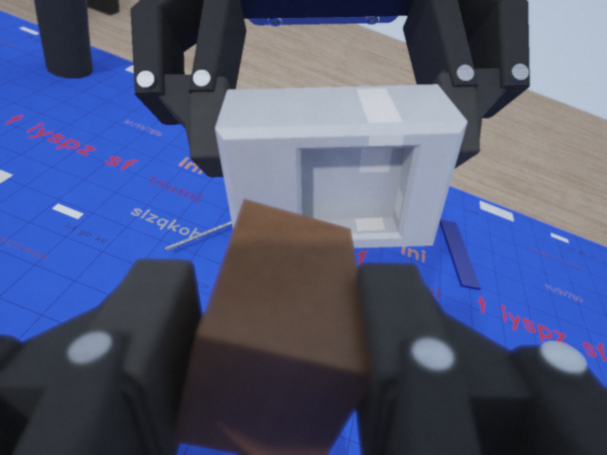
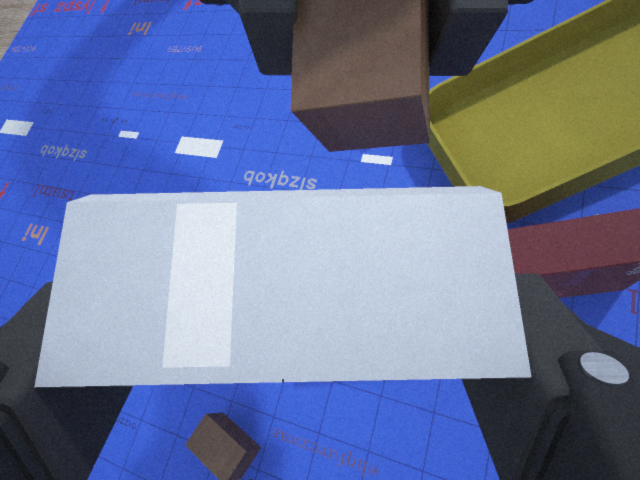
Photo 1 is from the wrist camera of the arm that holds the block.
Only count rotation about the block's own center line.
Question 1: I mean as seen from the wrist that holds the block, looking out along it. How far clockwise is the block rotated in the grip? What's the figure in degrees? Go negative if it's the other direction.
+17

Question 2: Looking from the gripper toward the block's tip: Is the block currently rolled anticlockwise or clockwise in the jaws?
Clockwise

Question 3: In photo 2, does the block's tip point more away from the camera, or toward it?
Toward
